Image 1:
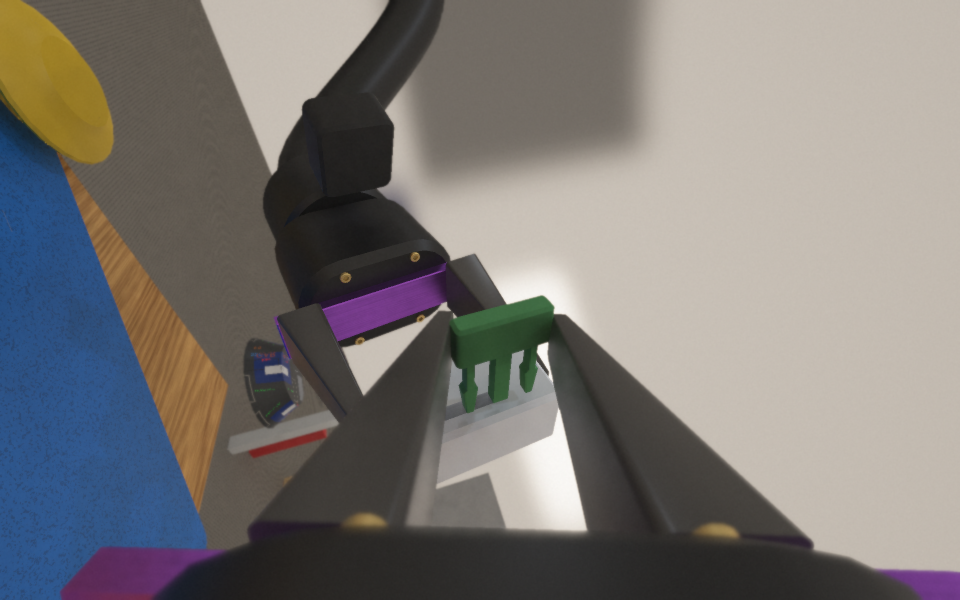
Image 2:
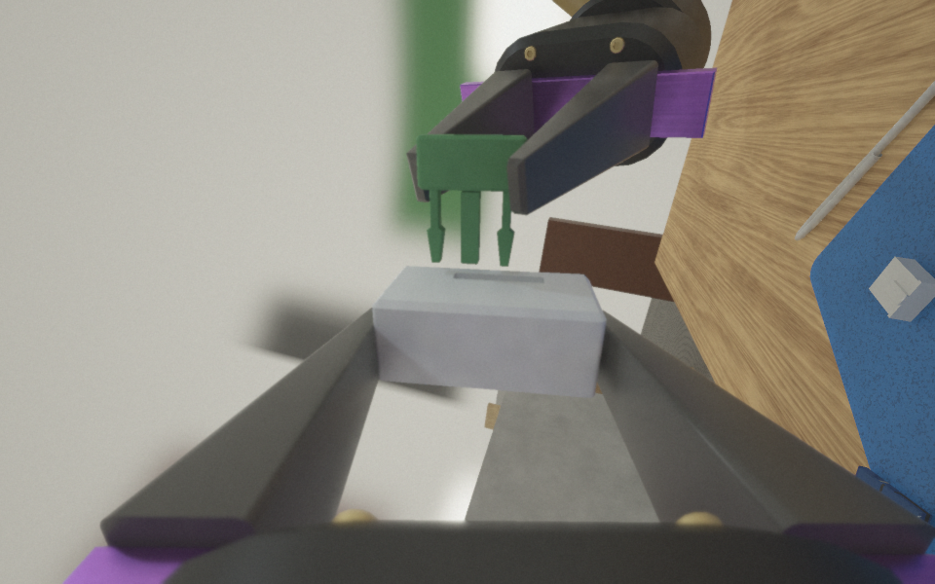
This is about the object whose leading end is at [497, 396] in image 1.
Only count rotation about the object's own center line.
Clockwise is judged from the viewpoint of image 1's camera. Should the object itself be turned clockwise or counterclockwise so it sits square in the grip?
Clockwise
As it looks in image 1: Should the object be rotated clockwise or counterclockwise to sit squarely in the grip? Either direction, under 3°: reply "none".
Clockwise
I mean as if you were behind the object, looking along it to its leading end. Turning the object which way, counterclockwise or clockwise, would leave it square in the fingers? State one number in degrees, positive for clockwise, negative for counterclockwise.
25
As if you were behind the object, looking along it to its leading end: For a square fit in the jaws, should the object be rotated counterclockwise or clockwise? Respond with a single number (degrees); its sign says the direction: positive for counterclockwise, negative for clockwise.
-25
